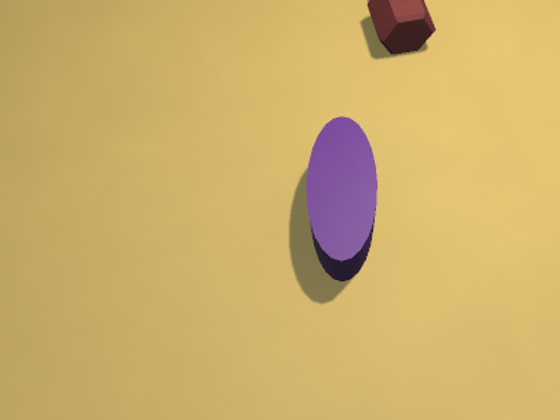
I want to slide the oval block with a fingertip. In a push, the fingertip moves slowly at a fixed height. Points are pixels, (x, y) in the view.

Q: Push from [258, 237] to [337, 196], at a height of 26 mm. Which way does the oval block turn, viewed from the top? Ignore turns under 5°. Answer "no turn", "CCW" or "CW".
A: no turn
